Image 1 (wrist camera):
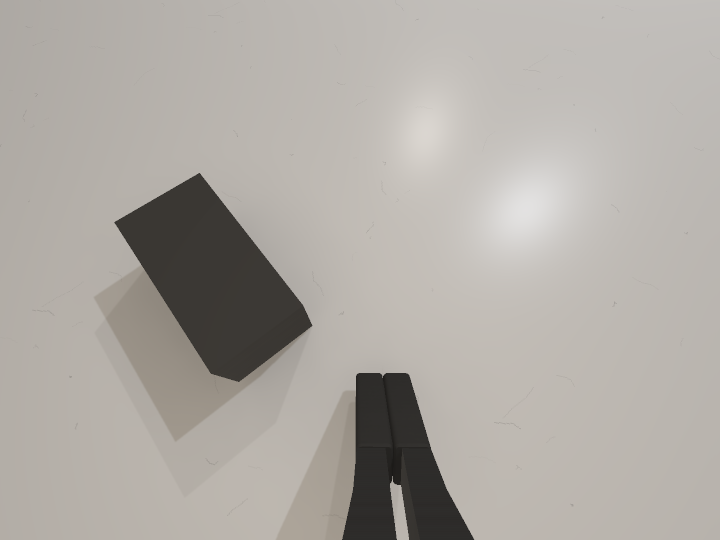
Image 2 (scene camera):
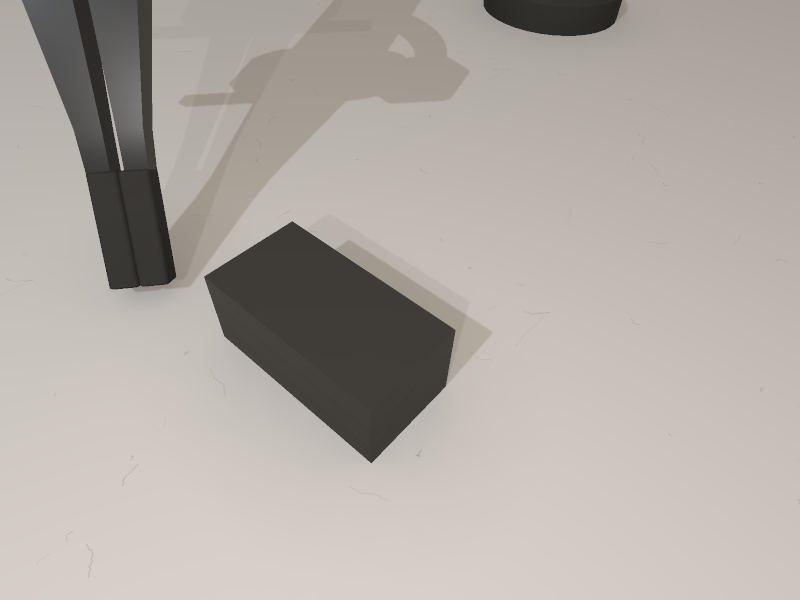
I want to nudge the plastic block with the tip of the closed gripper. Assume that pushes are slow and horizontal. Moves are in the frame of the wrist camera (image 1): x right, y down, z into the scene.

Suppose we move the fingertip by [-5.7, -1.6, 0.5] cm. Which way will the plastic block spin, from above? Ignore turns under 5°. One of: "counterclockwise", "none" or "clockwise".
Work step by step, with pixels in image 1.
The push goes from [382, 388] to [227, 341].
In image 1, it goes mostly left.
The center of mass is at [219, 277]. Projected to the push's height, it's at [227, 285].
The push's line passes below the center of mass.
Pushing left, below the center of mass, turns it clockwise.
Answer: clockwise
